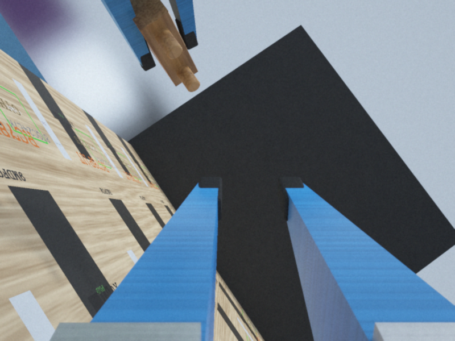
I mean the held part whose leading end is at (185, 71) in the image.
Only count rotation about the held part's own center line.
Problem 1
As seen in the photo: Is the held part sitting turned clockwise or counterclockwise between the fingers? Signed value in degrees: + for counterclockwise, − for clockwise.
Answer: 12

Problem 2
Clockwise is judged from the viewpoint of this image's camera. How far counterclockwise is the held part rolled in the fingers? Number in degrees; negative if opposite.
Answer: 12
